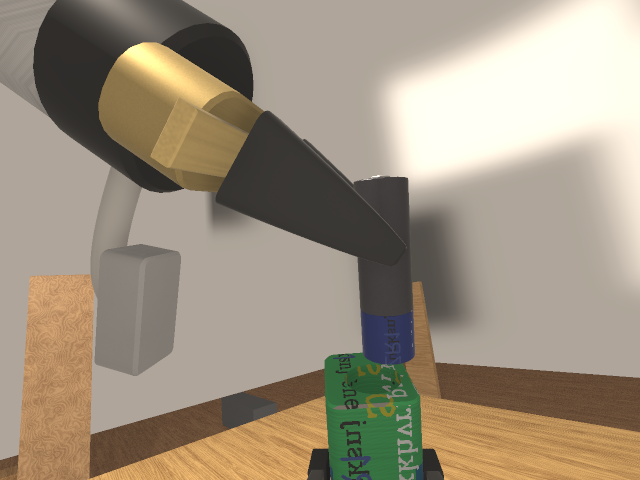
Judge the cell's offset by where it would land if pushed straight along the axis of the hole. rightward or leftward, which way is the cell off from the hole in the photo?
rightward
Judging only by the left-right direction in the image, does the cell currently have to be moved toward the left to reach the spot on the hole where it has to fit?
Yes
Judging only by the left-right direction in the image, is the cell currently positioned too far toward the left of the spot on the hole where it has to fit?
No
